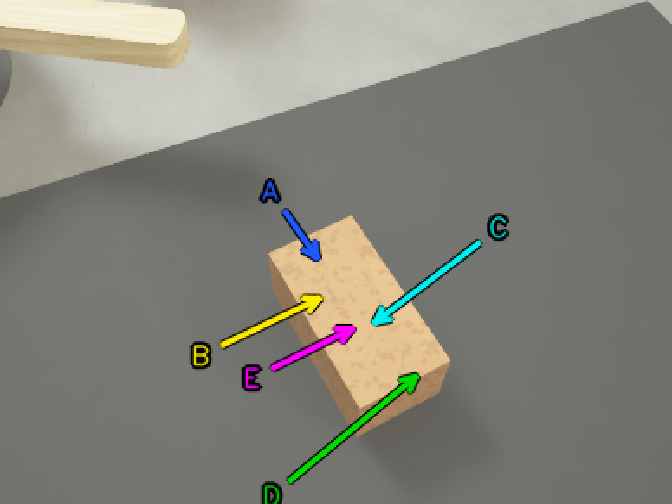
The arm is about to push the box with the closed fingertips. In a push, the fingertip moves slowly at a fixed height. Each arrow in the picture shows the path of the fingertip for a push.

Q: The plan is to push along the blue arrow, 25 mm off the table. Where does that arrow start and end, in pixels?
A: From (285, 212) to (317, 257)

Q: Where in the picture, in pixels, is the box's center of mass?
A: (353, 323)

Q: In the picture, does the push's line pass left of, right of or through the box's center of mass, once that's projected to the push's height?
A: Through it

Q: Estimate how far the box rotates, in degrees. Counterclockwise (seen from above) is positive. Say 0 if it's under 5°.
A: 0
